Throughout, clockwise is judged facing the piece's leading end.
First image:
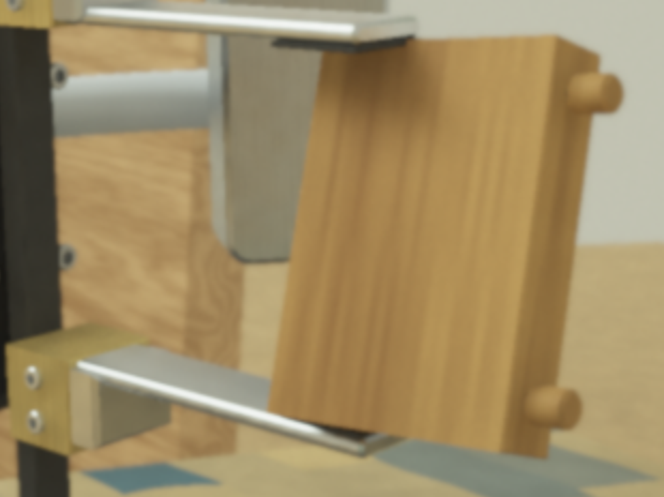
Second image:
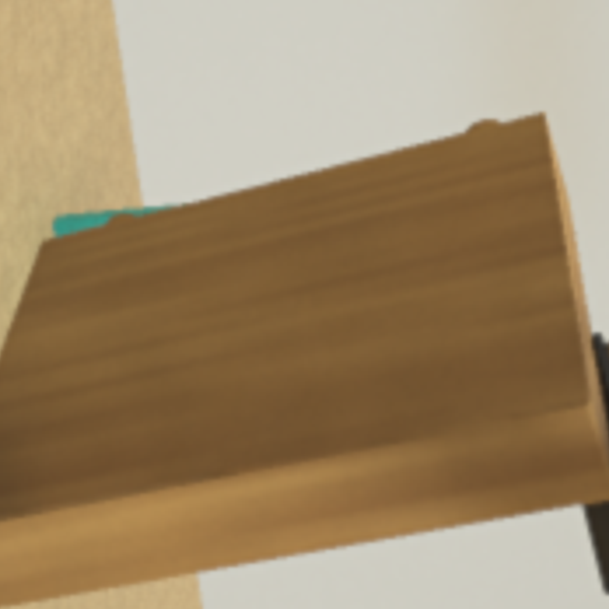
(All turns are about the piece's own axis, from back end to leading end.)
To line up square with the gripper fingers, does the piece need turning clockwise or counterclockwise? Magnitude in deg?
Counterclockwise, 20°
